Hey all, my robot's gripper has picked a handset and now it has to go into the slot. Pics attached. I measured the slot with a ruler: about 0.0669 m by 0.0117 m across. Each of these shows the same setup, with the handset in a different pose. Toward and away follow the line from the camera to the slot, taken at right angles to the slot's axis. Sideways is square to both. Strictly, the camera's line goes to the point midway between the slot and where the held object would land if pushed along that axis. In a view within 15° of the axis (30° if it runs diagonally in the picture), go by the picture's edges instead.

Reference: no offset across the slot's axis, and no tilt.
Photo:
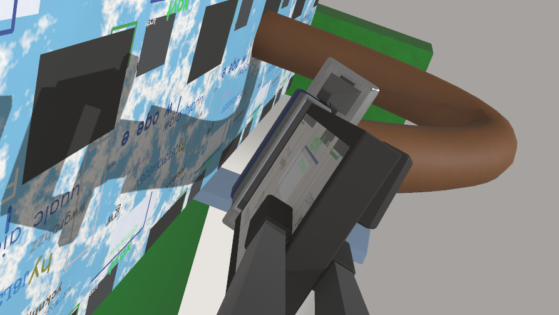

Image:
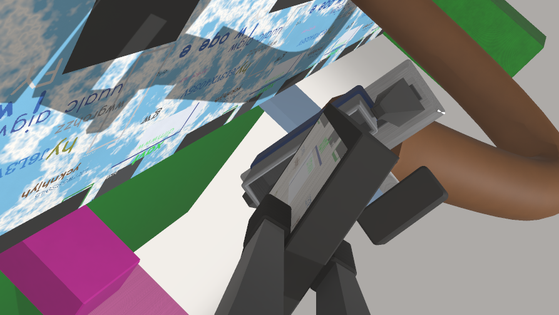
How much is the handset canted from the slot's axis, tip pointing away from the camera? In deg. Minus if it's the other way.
9
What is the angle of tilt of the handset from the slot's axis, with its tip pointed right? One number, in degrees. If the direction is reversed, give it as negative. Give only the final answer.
-4
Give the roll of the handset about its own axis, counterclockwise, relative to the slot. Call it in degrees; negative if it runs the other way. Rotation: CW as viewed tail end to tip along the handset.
20
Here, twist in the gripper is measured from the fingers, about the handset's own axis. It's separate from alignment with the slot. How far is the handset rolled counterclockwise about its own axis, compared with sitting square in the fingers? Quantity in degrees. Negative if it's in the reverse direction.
0
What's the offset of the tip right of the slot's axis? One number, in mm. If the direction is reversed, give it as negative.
-2.4
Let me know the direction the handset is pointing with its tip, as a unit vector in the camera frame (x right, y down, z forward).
[-0.01, -0.13, 0.99]

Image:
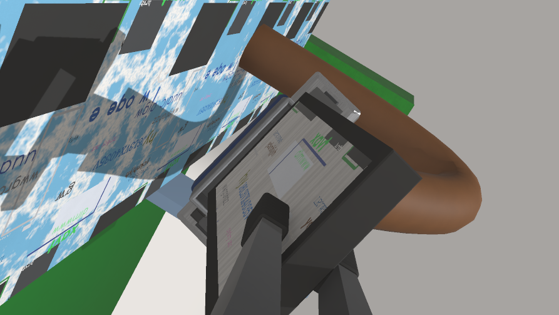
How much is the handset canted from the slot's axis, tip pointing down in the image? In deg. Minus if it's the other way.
-6
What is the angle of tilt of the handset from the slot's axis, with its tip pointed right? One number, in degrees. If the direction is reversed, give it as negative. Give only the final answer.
-2
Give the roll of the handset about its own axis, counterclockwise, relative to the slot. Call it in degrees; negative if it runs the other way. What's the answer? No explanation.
1
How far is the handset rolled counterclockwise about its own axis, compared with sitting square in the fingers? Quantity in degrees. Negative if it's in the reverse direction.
-11
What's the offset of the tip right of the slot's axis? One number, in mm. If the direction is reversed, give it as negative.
6.5
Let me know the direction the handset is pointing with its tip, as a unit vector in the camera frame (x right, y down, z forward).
[-0.15, -0.20, 0.97]

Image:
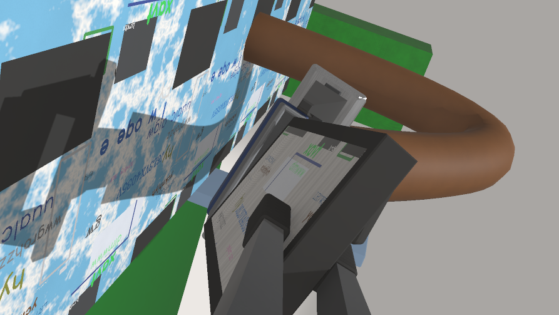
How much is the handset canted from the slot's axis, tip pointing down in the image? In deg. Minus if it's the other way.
2
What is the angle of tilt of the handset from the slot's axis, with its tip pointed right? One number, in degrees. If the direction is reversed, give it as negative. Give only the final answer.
-6
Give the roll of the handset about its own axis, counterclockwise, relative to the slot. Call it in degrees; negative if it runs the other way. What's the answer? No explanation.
-8
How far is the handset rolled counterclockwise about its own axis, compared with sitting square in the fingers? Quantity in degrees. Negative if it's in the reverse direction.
-7
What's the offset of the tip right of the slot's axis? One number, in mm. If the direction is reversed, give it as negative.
0.2
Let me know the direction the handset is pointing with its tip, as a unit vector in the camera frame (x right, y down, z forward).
[-0.18, -0.08, 0.98]

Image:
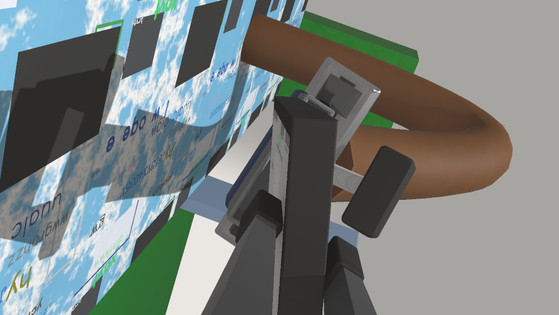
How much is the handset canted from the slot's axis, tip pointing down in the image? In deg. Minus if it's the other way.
-1
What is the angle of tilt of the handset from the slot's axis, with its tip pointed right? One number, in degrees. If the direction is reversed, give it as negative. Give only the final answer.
2
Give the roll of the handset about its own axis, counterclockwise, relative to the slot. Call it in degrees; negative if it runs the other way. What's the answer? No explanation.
29
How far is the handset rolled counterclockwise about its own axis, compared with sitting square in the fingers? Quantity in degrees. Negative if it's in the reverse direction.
29
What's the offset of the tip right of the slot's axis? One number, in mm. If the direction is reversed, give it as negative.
0.1
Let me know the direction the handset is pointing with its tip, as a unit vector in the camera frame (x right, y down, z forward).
[-0.08, -0.13, 0.99]

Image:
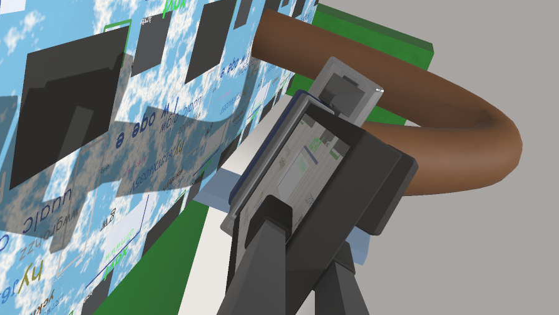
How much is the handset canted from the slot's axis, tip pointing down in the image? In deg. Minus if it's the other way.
0
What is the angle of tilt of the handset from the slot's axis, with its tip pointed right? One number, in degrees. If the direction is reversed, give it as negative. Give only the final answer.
0
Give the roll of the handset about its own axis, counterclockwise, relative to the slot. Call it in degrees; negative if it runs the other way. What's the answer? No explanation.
0
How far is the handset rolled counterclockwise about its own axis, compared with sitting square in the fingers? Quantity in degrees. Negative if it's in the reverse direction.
0
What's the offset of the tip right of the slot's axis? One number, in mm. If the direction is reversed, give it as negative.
0.0
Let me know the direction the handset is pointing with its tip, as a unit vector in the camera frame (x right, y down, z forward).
[-0.08, -0.13, 0.99]

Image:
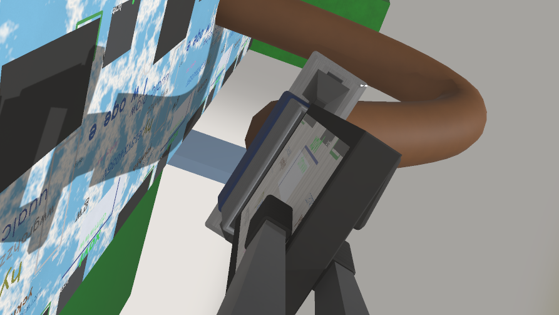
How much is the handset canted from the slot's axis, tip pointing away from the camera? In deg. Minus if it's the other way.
7
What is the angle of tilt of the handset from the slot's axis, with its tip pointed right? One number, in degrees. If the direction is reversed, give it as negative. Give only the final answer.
2
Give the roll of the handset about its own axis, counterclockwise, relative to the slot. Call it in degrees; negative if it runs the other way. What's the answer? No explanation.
-1
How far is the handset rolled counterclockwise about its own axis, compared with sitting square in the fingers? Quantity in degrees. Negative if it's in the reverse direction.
0
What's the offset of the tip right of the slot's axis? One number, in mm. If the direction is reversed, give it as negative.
5.4
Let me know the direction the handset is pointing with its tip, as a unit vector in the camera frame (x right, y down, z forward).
[-0.08, -0.13, 0.99]

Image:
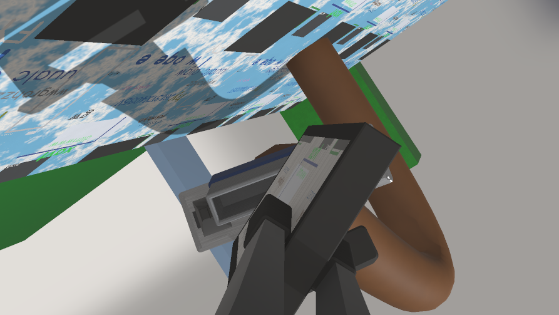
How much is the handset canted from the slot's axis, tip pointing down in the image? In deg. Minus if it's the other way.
6
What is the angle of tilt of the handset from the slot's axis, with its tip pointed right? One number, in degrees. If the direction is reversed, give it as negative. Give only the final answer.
-1
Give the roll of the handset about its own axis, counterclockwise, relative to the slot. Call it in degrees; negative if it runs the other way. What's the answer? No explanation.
37
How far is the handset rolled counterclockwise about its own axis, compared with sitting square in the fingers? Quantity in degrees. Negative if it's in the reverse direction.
0
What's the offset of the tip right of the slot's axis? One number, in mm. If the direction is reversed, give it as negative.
0.0
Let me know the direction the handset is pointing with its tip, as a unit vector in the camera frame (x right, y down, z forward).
[-0.09, -0.03, 1.00]
